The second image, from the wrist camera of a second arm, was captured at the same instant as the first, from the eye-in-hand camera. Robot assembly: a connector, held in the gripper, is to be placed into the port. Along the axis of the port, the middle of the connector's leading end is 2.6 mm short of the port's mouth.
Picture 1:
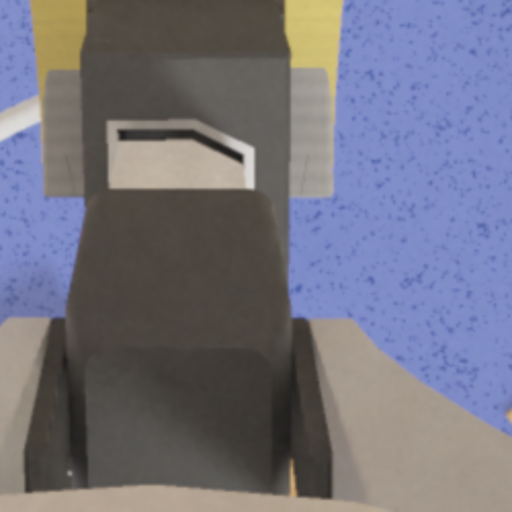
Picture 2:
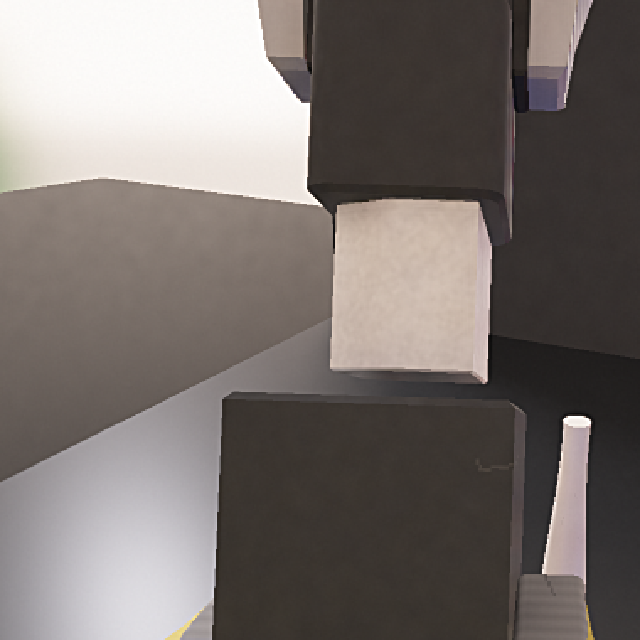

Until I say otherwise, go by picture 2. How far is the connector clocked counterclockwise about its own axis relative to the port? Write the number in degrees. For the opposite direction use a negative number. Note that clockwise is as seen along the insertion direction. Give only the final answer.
0.0
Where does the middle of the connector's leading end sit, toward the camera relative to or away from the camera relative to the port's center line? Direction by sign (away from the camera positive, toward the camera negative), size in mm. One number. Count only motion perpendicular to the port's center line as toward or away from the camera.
0.0
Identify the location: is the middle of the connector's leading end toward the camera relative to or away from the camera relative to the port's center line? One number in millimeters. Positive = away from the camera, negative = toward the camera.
0.0
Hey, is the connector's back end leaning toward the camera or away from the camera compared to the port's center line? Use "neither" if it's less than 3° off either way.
neither
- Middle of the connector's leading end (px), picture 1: (181, 221)
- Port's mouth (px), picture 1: (181, 211)
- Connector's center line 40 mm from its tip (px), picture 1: (179, 444)
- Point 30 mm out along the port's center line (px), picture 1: (180, 356)
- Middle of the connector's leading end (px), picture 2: (413, 377)
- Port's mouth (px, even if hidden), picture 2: (412, 402)
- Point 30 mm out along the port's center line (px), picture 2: (423, 116)
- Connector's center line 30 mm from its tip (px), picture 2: (424, 91)
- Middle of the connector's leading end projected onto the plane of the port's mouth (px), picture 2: (412, 402)
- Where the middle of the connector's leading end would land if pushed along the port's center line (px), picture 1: (181, 211)
